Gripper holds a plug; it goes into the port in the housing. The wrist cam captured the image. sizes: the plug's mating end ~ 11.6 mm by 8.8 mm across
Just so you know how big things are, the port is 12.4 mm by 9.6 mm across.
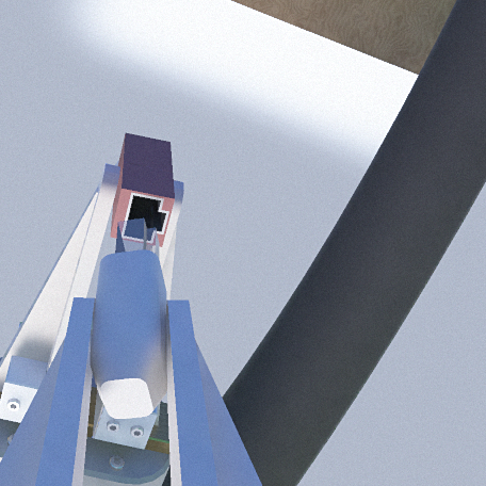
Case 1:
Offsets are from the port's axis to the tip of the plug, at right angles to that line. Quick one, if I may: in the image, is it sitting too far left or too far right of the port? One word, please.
left
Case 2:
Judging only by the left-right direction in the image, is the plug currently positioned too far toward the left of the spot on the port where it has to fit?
Yes
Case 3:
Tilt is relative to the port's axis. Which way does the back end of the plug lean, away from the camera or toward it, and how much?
Away from the camera, 7 degrees.
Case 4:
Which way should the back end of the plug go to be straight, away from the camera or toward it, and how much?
Toward the camera, 7 degrees.
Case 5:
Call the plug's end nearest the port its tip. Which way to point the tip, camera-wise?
Away from the camera.
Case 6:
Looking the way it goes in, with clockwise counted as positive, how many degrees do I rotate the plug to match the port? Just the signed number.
+23
